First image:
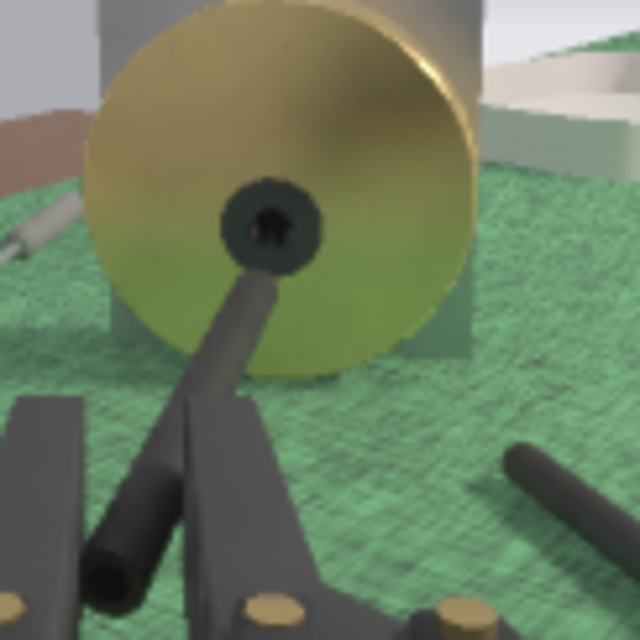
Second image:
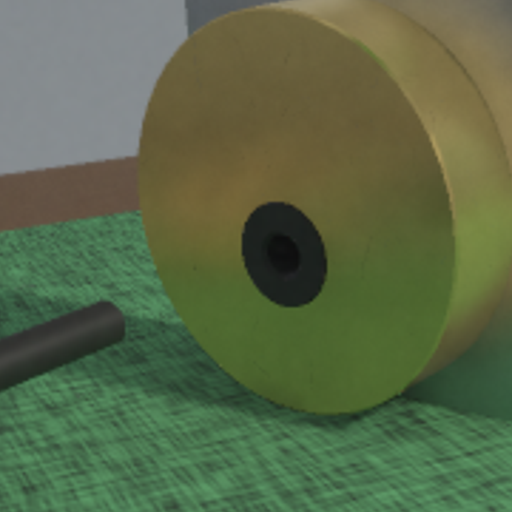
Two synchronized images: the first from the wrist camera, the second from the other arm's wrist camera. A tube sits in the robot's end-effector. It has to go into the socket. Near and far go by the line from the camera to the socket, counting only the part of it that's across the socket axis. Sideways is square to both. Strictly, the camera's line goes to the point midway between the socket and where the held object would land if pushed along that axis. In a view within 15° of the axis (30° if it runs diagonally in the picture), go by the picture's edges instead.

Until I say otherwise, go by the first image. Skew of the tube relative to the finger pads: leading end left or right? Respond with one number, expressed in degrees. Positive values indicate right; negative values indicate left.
14
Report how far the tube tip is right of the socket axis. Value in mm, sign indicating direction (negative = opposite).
3.1
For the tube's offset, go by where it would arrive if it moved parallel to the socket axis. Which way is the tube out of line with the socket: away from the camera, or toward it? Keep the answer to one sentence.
It is out of line toward the camera.
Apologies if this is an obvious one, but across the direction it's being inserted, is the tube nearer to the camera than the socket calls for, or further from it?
nearer
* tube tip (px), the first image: (255, 291)
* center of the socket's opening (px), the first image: (270, 229)
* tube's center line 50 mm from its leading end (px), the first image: (205, 390)
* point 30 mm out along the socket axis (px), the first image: (250, 265)
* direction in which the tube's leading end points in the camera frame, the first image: [0.25, -0.26, 0.93]
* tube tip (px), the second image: (109, 321)
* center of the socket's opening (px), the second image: (280, 256)
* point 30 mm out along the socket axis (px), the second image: (187, 293)
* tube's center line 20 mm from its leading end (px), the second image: (28, 354)
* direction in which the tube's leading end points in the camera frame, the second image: [0.63, -0.35, 0.70]
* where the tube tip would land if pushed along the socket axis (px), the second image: (297, 246)
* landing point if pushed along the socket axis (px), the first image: (292, 217)
